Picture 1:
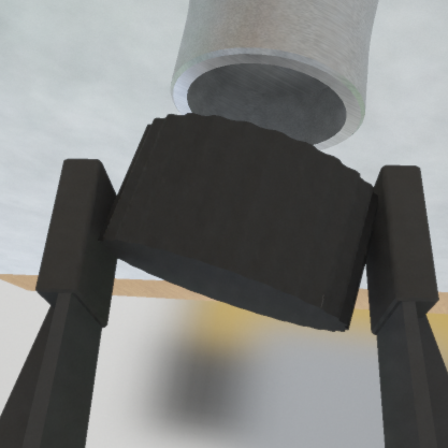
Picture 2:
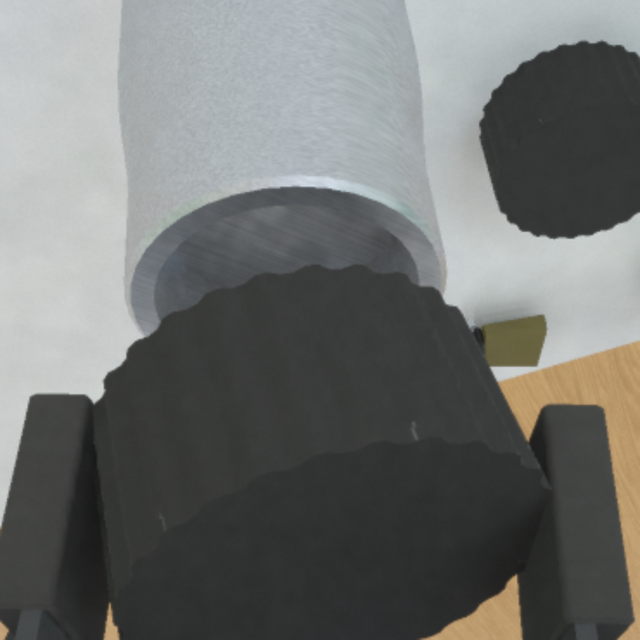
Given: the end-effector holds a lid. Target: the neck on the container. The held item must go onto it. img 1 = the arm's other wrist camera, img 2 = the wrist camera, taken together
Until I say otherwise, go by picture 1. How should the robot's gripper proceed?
Swing the lid's rear end 10° right and 6° towards the camera, pivoting on its leading end. Shift the lid 0.8 mm left and 2.5 mm away from the camera. Then guide it straight on.
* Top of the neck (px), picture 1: (265, 110)
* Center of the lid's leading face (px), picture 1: (259, 174)
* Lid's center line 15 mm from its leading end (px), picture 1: (238, 236)
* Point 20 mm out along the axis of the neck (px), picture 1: (254, 186)
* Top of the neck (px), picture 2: (288, 299)
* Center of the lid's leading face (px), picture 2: (290, 412)
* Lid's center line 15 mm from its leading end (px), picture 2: (318, 501)
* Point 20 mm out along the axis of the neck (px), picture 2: (298, 414)
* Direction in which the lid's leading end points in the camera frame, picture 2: [-0.26, -0.73, 0.63]
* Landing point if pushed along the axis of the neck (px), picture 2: (282, 310)
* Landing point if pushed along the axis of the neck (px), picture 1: (269, 106)
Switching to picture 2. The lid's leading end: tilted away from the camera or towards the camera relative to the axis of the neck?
Away
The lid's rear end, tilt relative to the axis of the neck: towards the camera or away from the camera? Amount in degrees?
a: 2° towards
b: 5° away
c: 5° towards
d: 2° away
c
